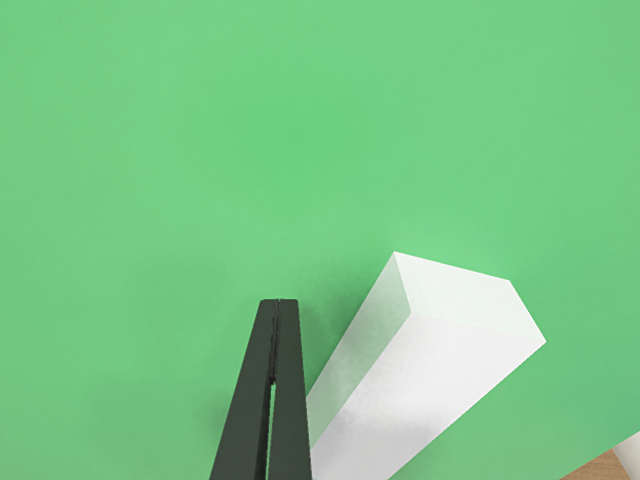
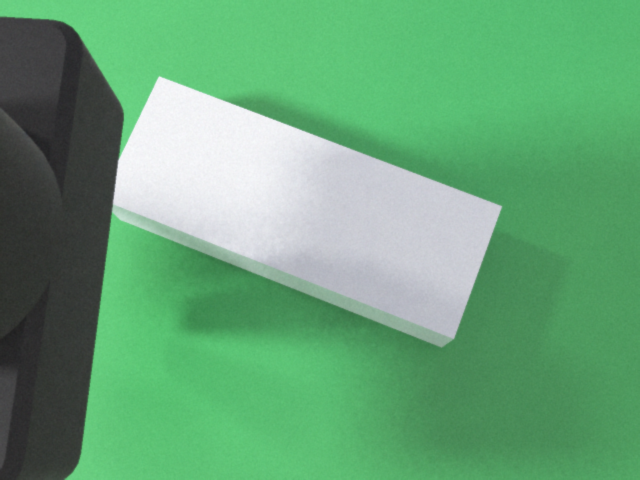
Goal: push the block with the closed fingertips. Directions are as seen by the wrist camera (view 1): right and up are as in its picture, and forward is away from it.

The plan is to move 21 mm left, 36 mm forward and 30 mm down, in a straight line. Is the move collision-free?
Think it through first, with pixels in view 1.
Path of the gripper's tip: [279, 303] to [239, 358]
Height above the table: 27 mm to 17 mm
Nothing is in the way.
Answer: Yes

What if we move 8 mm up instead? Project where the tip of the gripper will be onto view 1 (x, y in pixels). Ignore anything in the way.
[279, 278]

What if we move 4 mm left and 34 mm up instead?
[266, 202]
